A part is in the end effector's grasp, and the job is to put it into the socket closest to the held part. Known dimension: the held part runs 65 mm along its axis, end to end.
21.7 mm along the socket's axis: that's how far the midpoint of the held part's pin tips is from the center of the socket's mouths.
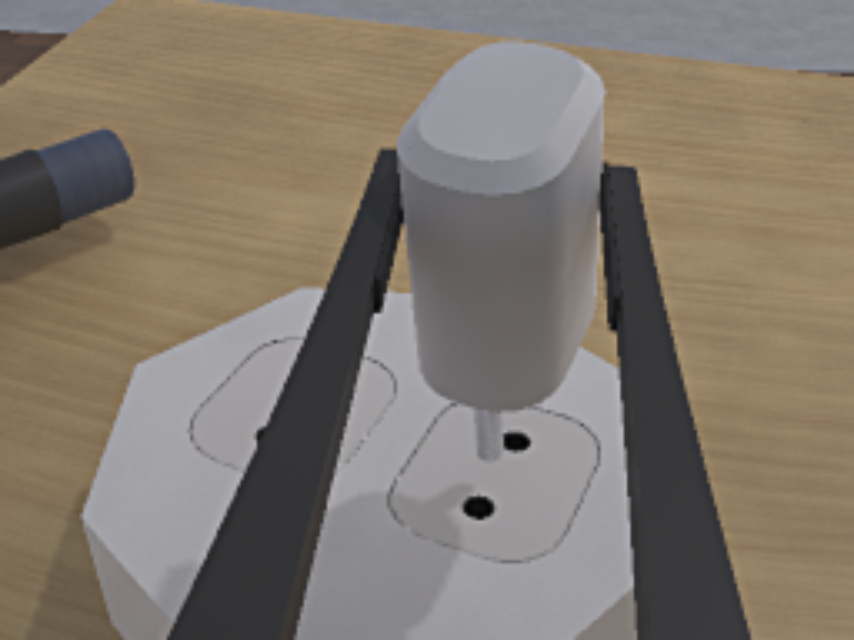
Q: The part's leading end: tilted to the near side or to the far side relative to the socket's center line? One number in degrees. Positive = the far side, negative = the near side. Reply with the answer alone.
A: +8.2

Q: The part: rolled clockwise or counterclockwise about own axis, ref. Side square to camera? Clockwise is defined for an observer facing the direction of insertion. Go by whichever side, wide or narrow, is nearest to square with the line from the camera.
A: Clockwise

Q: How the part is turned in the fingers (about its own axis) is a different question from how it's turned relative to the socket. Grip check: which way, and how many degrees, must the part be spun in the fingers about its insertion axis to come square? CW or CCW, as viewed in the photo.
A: CCW 18.3°

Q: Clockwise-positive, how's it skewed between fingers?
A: +18.3°

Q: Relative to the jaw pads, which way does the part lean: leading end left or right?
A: Right

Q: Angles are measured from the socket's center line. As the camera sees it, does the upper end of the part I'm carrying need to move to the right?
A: Yes

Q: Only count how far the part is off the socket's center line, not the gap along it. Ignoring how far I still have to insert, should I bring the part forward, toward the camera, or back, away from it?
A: I should bring it back.

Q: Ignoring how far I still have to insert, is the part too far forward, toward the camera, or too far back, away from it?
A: It's too far forward.

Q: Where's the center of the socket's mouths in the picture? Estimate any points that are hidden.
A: (497, 473)

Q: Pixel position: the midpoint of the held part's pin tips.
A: (510, 412)

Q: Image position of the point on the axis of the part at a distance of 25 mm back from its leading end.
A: (508, 309)

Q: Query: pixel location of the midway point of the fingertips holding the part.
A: (507, 170)

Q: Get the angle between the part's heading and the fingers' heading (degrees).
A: 79.6 degrees

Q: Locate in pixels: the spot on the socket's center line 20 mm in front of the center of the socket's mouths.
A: (503, 394)

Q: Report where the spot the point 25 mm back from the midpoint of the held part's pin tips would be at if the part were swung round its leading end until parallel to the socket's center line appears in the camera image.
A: (520, 295)

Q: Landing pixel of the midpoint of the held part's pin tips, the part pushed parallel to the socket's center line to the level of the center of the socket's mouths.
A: (503, 498)
